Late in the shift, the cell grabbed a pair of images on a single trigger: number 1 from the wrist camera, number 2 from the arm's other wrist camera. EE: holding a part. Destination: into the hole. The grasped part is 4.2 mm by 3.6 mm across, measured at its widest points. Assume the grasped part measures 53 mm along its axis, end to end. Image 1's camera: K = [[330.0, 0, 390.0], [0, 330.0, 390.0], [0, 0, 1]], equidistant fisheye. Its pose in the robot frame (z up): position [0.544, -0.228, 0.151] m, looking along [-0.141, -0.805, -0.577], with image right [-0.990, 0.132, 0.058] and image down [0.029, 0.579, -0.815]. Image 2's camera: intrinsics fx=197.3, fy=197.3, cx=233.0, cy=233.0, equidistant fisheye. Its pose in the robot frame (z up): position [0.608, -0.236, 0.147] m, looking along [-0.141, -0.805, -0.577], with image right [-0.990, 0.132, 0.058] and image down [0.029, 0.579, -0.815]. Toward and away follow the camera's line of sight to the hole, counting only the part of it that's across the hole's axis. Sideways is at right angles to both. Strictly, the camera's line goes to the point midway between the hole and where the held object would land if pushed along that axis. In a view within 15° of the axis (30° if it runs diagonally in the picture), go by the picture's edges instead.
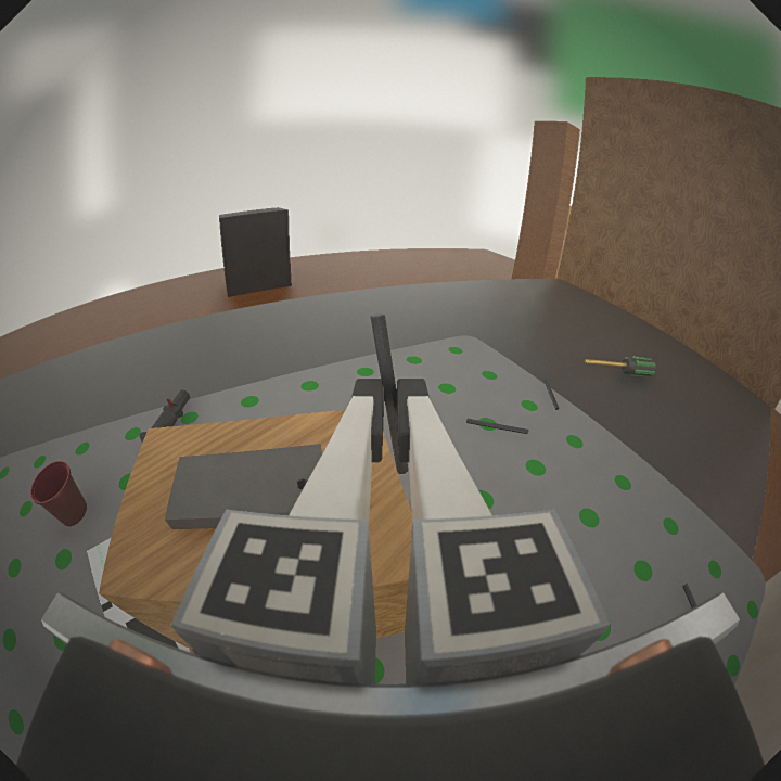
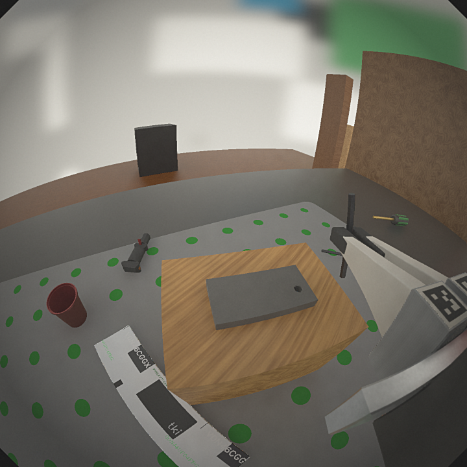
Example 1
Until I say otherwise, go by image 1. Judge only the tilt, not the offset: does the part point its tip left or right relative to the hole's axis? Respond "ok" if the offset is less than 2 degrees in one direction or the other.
right

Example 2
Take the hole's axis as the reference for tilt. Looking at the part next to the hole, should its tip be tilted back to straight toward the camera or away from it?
Its tip should be tilted back away from the camera.

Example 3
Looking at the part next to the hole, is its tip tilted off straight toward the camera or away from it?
Its tip is tilted off toward the camera.

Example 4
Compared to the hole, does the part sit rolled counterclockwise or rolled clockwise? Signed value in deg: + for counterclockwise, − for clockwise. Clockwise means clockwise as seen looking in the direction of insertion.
2

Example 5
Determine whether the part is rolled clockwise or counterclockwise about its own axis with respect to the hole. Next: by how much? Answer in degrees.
counterclockwise, 2 degrees

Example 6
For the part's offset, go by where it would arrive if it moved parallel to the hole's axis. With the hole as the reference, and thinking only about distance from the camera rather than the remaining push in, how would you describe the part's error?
Further from the camera than the target
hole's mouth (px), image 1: (303, 483)
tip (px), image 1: (402, 471)
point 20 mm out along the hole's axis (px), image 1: (295, 440)
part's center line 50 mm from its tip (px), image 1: (379, 326)
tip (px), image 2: (342, 276)
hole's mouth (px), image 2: (298, 288)
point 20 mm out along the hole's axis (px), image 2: (309, 262)
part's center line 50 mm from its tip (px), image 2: (351, 199)
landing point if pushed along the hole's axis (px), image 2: (341, 277)
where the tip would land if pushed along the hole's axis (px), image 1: (402, 472)
